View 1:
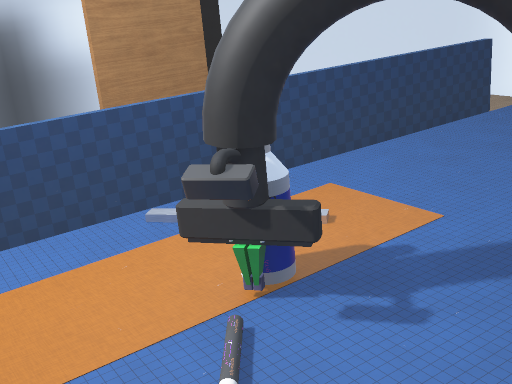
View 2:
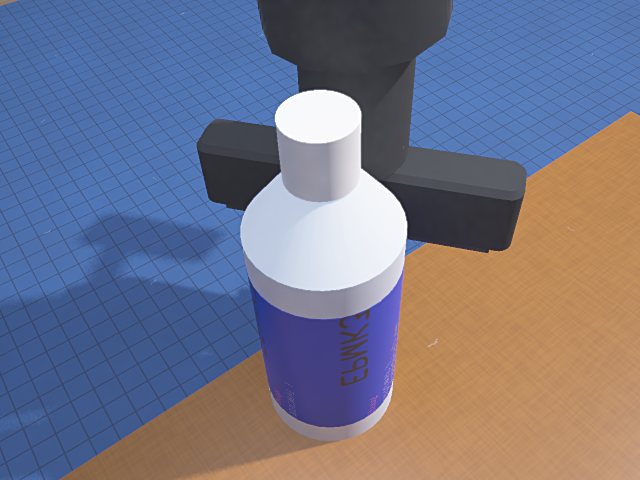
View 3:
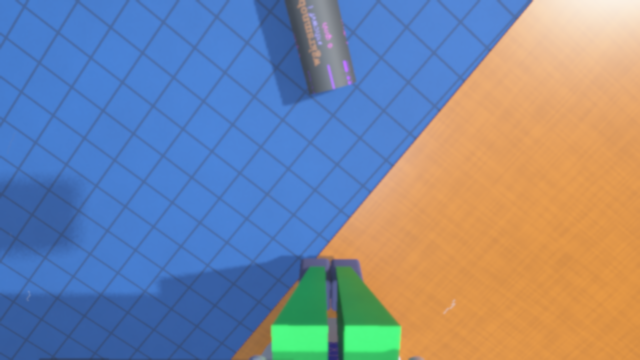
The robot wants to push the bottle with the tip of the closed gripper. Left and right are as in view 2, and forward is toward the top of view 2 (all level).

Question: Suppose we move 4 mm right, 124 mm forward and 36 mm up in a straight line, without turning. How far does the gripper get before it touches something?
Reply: All the way
